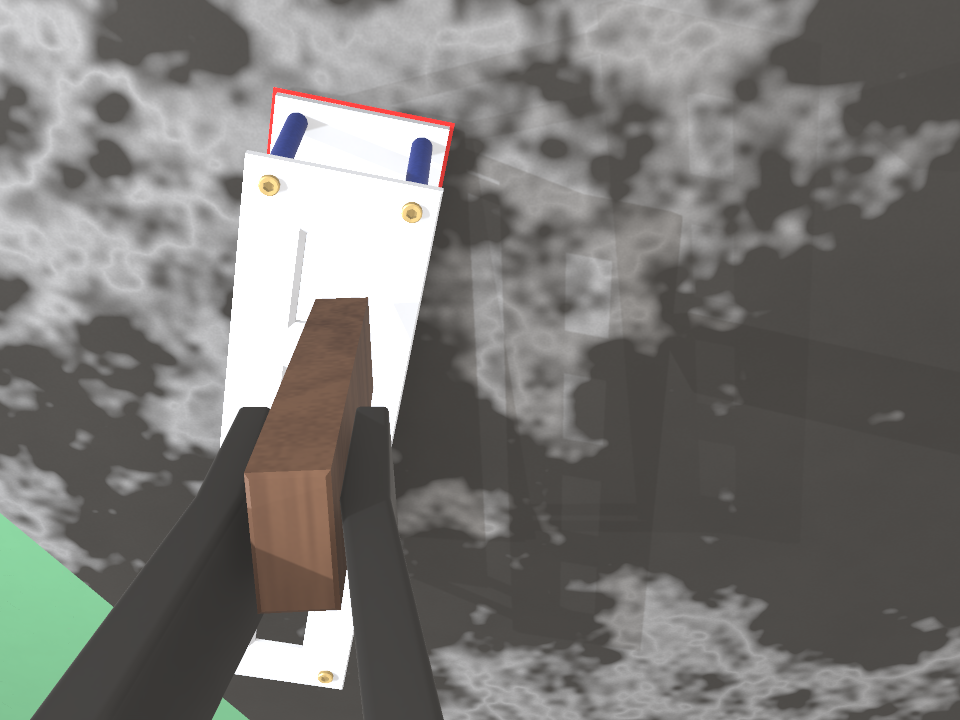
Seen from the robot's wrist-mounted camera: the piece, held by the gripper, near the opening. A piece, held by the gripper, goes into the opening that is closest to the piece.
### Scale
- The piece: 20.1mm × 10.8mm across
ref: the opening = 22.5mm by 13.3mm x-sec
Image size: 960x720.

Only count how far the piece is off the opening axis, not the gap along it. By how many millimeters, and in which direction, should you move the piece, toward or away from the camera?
5.5 mm toward the camera
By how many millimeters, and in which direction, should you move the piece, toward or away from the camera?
5.5 mm toward the camera
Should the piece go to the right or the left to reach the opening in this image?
The left
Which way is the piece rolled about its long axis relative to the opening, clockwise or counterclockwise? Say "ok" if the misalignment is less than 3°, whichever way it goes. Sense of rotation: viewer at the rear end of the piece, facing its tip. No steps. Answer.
Counterclockwise
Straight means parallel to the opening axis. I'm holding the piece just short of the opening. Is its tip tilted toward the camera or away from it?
Away from the camera.
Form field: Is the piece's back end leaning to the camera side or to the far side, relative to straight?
The back end leans 16.1° to the camera side.
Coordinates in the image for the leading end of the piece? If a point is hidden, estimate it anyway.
x=345, y=343
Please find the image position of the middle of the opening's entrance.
x=330, y=286
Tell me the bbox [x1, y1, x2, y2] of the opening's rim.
[294, 235, 368, 335]
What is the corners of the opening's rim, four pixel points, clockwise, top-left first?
x=305, y=235, x=368, y=246, x=353, y=335, x=294, y=324
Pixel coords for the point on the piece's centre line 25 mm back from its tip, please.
x=335, y=381
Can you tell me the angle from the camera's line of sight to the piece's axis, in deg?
17.3
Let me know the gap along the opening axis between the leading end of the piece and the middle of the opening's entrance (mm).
12.0
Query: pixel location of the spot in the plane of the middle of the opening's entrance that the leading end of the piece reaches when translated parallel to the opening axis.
x=351, y=314
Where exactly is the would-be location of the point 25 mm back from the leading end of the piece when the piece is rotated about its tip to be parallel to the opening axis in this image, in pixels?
x=329, y=414
